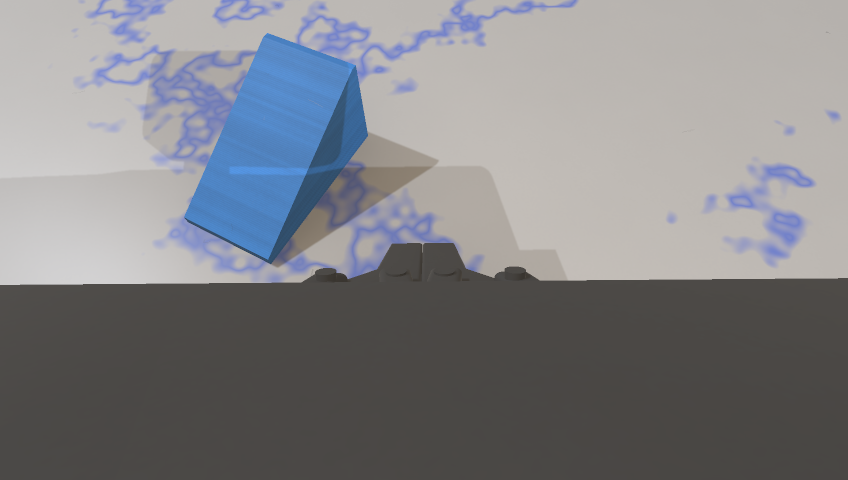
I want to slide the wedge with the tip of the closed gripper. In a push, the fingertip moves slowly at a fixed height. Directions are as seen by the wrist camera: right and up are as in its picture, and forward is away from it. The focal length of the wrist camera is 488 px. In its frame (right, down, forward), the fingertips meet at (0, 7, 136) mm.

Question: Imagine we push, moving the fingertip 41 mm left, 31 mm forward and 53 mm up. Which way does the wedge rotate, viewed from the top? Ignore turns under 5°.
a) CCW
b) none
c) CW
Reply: a
